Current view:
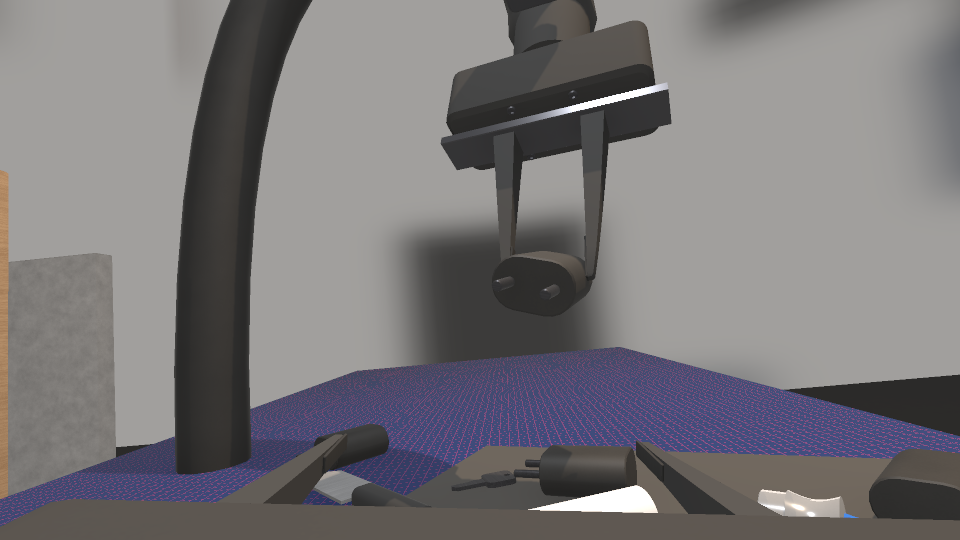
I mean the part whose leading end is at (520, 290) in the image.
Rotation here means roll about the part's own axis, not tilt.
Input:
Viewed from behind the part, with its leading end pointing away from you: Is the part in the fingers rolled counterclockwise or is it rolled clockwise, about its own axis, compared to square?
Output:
counterclockwise
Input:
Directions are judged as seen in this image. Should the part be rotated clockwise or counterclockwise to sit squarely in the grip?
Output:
counterclockwise
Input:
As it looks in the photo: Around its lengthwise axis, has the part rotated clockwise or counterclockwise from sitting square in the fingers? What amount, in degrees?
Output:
16.6° clockwise
